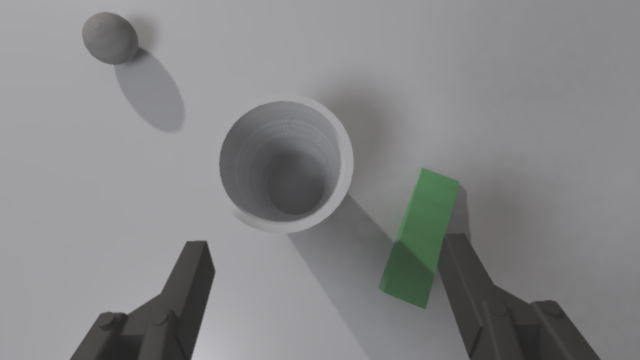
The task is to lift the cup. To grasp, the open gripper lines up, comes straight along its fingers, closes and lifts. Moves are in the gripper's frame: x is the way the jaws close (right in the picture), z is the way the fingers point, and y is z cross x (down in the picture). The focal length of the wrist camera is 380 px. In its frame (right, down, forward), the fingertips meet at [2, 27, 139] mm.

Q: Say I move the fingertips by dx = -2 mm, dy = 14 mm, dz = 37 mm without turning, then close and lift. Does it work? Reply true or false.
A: false
